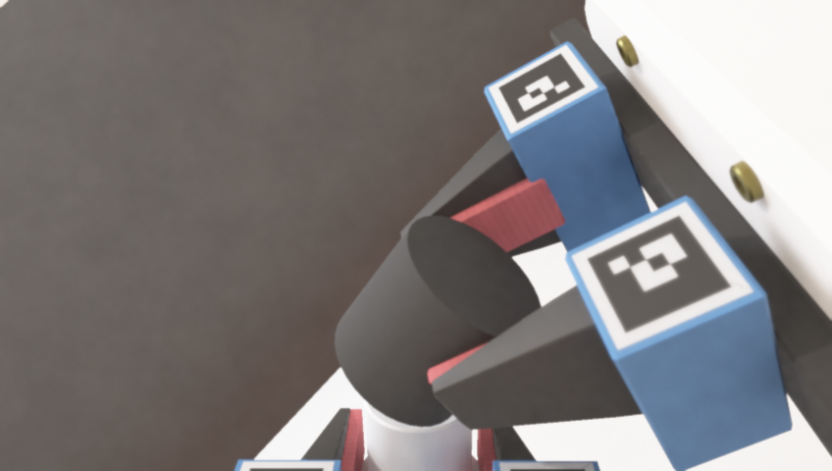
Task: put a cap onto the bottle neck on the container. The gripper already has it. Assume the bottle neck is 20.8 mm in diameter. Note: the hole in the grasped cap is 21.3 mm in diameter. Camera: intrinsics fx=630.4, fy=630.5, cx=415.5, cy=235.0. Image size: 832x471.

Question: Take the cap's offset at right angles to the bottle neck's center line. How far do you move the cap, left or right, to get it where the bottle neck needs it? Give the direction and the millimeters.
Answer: 3 mm right

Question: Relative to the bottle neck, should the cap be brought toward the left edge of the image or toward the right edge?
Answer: It should be brought toward the right edge.

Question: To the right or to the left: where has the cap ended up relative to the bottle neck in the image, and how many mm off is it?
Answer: To the left, 3 mm

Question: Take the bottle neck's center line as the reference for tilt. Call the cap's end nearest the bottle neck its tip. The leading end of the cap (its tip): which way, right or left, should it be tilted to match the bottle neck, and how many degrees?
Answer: Right, 32.3°

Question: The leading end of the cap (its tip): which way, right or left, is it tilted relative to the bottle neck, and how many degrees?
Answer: Left, 32.3°

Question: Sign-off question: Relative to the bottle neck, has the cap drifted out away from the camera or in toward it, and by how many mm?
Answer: In toward the camera, 3 mm

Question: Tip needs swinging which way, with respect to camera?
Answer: Toward the camera.
